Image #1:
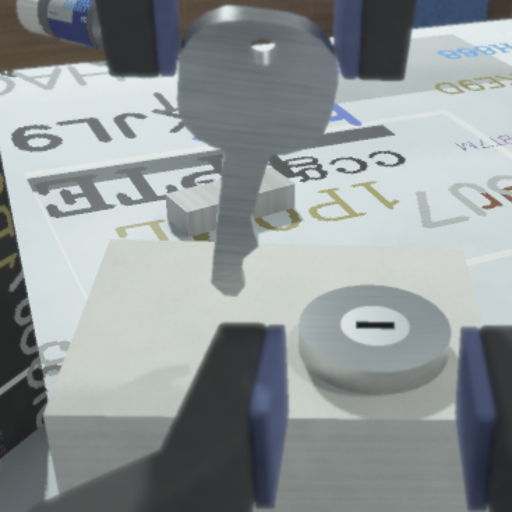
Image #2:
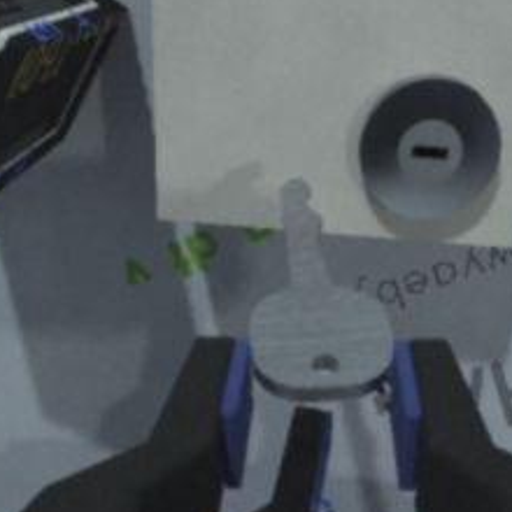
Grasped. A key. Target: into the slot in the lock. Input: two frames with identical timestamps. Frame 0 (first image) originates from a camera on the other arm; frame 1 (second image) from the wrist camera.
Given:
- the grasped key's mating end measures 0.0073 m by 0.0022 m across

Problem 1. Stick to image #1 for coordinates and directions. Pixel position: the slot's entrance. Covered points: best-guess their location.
[375, 325]

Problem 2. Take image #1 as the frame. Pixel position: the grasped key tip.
[230, 291]

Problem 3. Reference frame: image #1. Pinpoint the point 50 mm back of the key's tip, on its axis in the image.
[262, 47]

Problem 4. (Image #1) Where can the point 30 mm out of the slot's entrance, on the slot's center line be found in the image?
[386, 182]

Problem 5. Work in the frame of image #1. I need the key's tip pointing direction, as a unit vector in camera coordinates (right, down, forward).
[-0.20, 0.62, 0.76]

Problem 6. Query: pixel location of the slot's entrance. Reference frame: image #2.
[430, 152]

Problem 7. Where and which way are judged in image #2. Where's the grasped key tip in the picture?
[297, 183]

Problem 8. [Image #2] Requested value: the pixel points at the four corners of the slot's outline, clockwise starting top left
[412, 144], [449, 148], [447, 160], [411, 157]

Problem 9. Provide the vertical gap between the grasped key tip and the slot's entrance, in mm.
11 mm

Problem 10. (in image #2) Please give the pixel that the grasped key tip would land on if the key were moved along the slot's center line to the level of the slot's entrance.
[299, 168]

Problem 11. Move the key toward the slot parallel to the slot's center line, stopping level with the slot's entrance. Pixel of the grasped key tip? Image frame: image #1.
[232, 339]

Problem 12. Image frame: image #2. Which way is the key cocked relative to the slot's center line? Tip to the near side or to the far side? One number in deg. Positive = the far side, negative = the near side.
-17

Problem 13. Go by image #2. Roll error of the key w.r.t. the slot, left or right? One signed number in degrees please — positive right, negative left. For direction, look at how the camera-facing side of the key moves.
-4

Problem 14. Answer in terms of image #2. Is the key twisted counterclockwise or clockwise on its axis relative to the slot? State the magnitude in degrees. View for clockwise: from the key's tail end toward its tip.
Counterclockwise, 4 deg

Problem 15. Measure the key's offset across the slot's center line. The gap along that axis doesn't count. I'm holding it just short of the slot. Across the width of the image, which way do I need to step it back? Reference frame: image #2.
To the right.

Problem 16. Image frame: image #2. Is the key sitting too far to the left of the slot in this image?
Yes

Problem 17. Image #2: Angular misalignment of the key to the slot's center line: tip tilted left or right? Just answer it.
Left

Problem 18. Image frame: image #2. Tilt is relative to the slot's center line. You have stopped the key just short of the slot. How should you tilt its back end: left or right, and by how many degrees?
Left, 3°

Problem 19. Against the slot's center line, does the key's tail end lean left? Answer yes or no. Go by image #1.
No

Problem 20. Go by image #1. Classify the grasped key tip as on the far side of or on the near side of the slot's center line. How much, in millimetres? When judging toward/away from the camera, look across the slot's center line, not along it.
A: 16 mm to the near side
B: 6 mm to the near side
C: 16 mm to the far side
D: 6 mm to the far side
B

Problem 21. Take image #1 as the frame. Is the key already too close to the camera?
Yes
